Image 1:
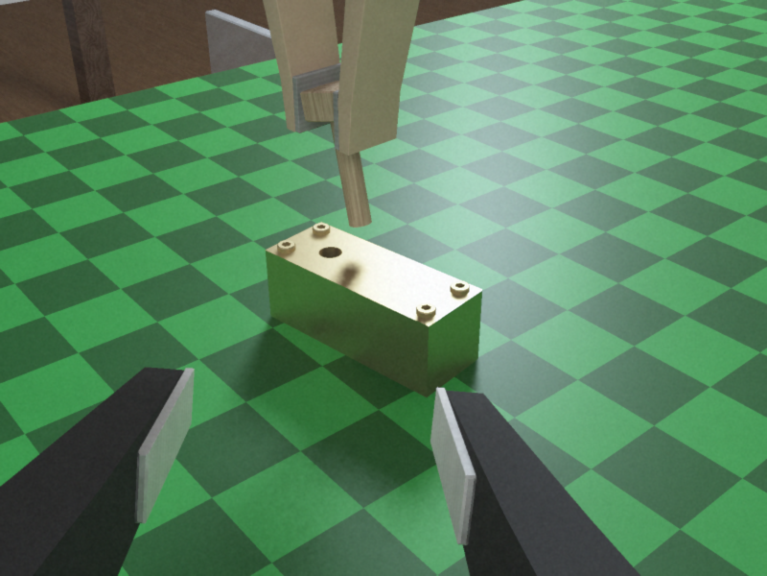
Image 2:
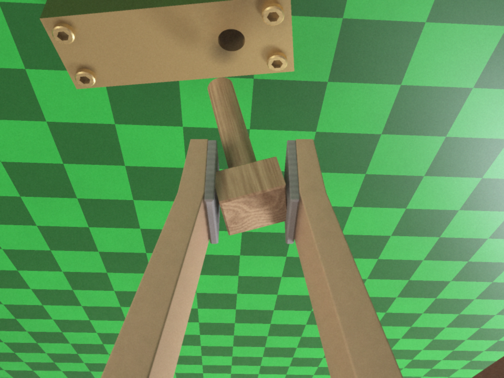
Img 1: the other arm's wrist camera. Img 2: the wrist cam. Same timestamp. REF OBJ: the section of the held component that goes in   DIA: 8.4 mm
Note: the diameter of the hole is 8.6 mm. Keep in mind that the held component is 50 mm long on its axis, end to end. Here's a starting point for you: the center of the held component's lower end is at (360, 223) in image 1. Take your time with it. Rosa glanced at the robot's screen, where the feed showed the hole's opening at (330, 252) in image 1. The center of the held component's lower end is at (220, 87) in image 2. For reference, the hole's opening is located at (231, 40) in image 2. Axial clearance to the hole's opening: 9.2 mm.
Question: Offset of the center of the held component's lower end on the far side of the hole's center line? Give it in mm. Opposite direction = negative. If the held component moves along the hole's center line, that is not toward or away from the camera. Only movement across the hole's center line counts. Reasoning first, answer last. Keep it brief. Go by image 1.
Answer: Image 1: tip at (360, 223), hole at (330, 252)
Image 2: tip at (220, 87), hole at (231, 40)
Let g be the gap along the axis, d the offset away from image 1's camera, and s the offset to the right in image 1
s ≈ 11.2 mm
In image 1 it looks 10.1 mm out along the axis: 0.87 g + 0.49 d - 0.01 s = 10.1
In image 2 it looks -3.1 mm across the axis (right is positive): 0.81 d - 0.59 s = -3.1
Solving: g = 9.3 mm, d = 4.3 mm
=> 4.3
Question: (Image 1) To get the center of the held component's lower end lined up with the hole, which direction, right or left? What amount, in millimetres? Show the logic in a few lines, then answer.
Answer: Tip at (360, 223), hole at (330, 252)
Gap along the axis ≈ 9.2 mm
Pushed straight in, it lands at (360, 245)
Its miss has a component of 30.6 px right
Scale that way ≈ 2.74 px/mm
Offset = 30.6 / 2.74 = 11.2 mm
=> 11.2 mm left
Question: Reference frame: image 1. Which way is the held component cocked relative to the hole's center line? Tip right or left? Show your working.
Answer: Tip at (360, 223)
30 mm back along its center line: (345, 142)
If it were straight, that would be at (359, 145)
The difference has a component of 12.8 px left
At about 2.88 px/mm, that's 12.8 / 2.88 = 4.4 mm
Its rear end leans asin(4.4 / 30) = 8° that way, so its tip points right
=> right
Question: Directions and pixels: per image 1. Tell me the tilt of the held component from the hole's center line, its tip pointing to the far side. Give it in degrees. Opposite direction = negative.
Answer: -10
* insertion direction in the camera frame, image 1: [0.00, 0.85, 0.52]
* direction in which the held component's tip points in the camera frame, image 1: [0.16, 0.92, 0.37]
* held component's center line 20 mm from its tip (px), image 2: (233, 131)
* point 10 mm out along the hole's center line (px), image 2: (230, 61)
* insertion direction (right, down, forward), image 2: [0.00, -0.81, 0.58]
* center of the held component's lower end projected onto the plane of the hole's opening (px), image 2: (221, 68)
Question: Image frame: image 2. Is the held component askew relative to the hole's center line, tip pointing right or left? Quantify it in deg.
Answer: 13 degrees left
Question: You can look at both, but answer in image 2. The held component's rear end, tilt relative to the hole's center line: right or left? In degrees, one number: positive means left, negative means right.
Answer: -13
